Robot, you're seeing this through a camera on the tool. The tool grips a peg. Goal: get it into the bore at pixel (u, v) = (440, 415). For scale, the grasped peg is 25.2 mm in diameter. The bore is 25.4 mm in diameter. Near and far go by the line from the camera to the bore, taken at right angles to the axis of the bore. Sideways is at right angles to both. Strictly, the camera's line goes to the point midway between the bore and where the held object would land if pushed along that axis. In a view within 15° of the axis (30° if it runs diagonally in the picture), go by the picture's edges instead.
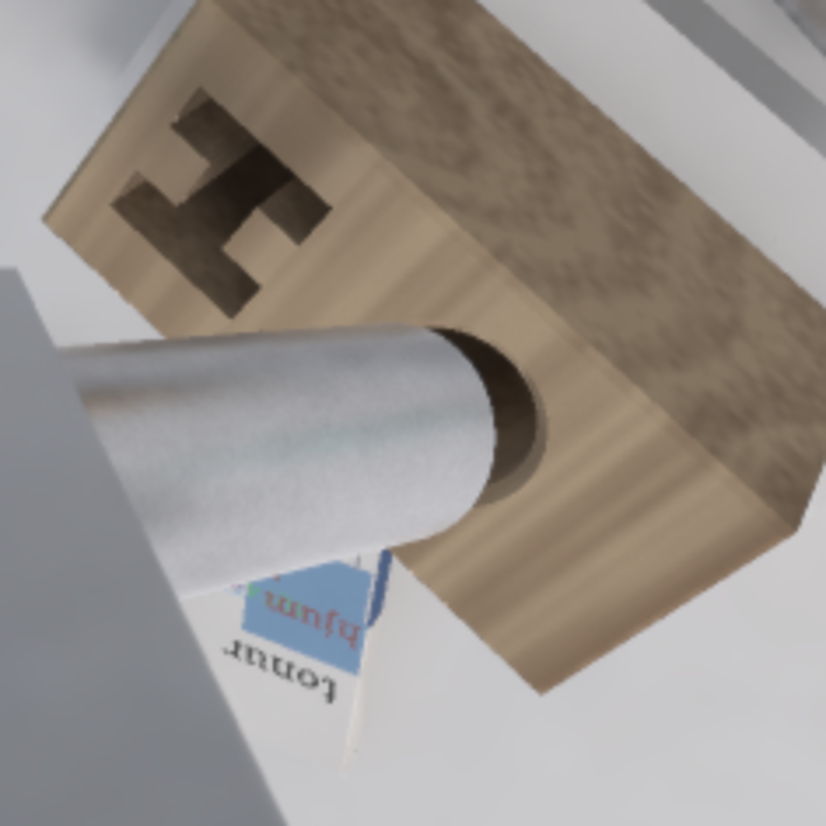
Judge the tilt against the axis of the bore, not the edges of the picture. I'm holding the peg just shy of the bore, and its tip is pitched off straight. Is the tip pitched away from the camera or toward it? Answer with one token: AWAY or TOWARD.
AWAY

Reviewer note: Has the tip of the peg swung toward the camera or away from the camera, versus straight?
The tip has swung 11° away from the camera.

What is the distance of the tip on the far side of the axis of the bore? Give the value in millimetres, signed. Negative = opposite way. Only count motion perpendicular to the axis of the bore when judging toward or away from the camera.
-21

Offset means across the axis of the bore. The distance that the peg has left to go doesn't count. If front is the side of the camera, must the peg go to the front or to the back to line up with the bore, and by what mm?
To the back, 21 mm.

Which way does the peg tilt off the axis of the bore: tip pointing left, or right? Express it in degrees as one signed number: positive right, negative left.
21
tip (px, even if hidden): [401, 430]
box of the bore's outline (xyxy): [354, 333, 532, 495]
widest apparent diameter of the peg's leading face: 185 px
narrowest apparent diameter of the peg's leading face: 163 px
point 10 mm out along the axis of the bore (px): [414, 448]
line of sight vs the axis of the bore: 34°
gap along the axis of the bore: 38 mm
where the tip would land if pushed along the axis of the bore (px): [508, 300]
